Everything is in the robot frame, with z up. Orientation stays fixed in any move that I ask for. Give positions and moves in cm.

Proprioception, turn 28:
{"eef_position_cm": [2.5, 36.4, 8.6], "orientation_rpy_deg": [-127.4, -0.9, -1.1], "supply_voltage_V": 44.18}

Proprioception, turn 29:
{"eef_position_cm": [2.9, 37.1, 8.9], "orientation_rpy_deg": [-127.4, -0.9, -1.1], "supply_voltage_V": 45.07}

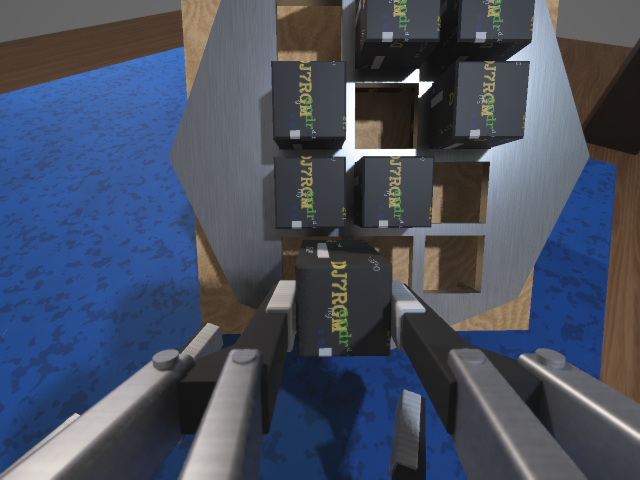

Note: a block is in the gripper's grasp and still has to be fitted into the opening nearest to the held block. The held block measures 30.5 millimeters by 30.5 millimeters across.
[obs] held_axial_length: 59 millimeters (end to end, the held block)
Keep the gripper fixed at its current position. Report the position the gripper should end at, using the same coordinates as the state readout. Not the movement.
[2.9, 37.1, 8.9]
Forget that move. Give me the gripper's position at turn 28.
[2.5, 36.4, 8.6]
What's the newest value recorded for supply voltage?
45.07 V
